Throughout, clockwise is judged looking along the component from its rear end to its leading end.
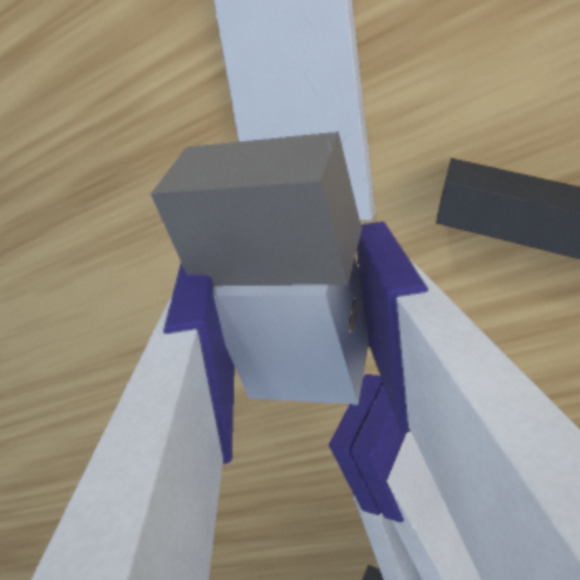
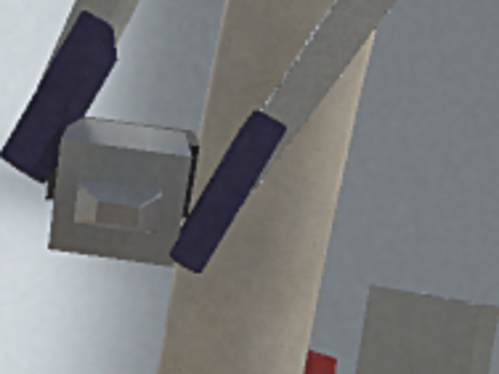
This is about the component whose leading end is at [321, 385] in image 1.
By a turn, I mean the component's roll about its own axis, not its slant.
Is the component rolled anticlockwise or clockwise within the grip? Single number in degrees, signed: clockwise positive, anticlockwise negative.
21
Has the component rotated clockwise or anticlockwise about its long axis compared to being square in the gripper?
clockwise
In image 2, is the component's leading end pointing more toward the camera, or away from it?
toward
